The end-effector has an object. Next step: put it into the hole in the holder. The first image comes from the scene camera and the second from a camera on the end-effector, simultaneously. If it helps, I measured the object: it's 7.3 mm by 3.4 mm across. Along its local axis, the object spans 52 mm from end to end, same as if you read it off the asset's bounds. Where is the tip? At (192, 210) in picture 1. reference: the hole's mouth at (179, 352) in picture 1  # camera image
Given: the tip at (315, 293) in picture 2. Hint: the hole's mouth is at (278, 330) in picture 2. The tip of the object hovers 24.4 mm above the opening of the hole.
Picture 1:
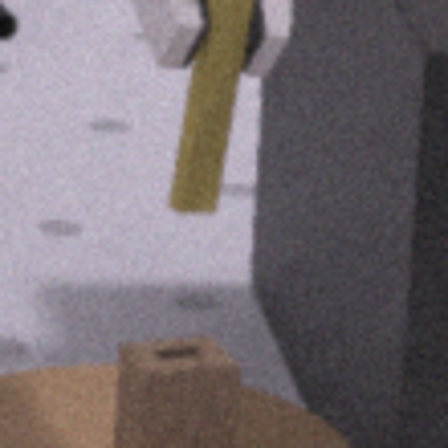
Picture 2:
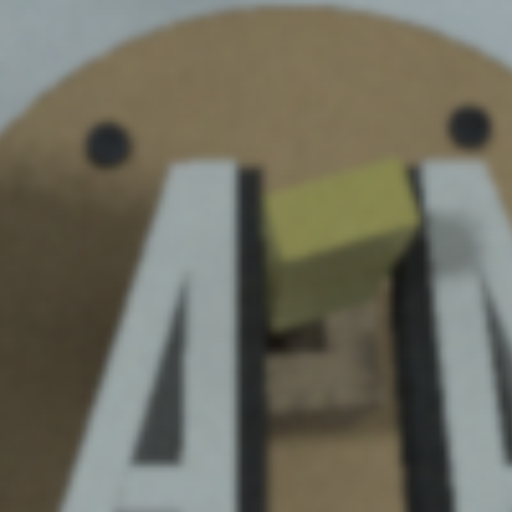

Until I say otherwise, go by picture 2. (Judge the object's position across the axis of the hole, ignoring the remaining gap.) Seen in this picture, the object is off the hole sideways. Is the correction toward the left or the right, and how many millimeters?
Toward the right, 1 mm
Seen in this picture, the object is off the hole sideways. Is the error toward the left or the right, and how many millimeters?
Toward the left, 1 mm
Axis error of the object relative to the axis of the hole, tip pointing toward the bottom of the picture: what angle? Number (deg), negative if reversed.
-4
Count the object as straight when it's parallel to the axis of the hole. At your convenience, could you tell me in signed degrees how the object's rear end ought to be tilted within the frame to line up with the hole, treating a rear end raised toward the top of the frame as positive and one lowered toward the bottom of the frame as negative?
+4°
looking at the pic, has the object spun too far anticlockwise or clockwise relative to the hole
anticlockwise
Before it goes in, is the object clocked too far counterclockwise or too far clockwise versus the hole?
counterclockwise
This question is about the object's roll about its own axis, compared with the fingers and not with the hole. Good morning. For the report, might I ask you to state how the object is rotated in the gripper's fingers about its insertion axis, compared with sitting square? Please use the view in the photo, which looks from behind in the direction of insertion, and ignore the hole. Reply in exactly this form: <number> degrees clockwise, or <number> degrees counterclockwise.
16 degrees counterclockwise
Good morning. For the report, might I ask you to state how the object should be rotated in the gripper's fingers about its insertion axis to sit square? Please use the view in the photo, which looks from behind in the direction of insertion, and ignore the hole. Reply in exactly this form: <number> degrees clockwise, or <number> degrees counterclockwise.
16 degrees clockwise
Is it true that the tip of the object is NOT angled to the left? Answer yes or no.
yes
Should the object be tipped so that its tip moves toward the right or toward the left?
Its tip should move toward the left.
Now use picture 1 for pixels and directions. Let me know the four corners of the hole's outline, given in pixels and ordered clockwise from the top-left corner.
(152, 350), (197, 346), (206, 355), (161, 359)
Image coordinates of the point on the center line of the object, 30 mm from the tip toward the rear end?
(223, 31)
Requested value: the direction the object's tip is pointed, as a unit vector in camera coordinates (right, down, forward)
[-0.14, 0.97, 0.19]
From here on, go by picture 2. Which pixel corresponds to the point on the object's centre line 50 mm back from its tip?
(340, 213)
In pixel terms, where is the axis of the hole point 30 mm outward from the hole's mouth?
(345, 267)
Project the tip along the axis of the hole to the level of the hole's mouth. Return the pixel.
(264, 342)
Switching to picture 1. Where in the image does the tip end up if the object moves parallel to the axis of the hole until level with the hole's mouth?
(184, 350)
